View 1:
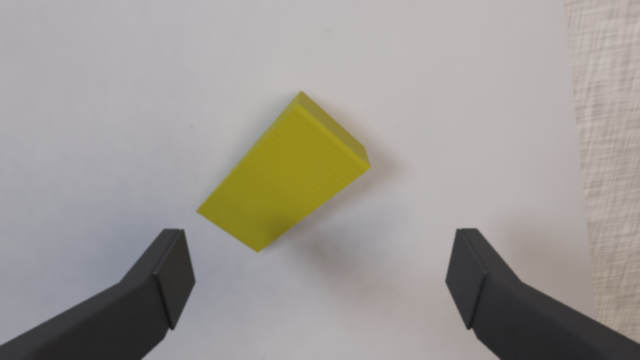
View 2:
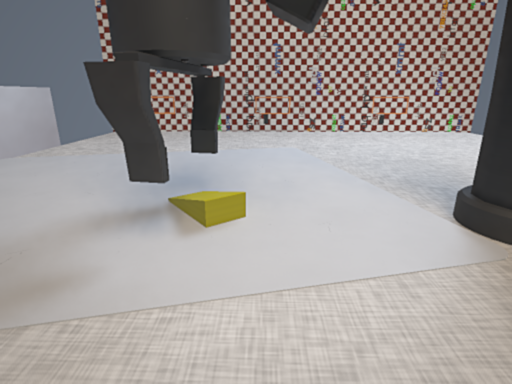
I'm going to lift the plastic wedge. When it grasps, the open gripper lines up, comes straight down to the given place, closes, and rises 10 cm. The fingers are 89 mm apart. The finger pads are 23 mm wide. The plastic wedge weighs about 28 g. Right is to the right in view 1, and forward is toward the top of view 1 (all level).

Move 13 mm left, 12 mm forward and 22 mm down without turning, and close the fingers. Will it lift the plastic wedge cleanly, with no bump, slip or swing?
No.

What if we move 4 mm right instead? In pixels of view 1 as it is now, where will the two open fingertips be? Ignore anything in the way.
(202, 256) and (461, 255)

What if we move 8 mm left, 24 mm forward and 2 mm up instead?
(150, 198) and (439, 198)

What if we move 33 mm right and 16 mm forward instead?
(283, 215) and (560, 215)

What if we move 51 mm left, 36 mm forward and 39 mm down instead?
(80, 121) and (304, 120)
